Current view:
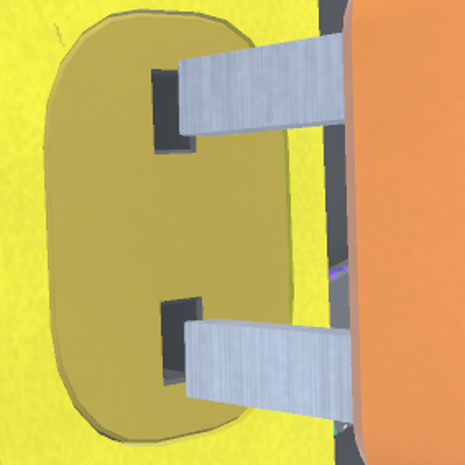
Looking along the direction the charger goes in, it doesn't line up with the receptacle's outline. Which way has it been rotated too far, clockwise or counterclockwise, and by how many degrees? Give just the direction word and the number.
clockwise 2
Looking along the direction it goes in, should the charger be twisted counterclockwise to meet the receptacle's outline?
Yes.
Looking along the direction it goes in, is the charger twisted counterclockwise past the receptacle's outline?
No.
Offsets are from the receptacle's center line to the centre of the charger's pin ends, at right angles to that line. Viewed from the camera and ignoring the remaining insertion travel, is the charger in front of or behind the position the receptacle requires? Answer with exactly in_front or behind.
in_front
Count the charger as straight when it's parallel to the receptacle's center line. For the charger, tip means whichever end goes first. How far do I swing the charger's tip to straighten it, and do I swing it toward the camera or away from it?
2°, away from the camera
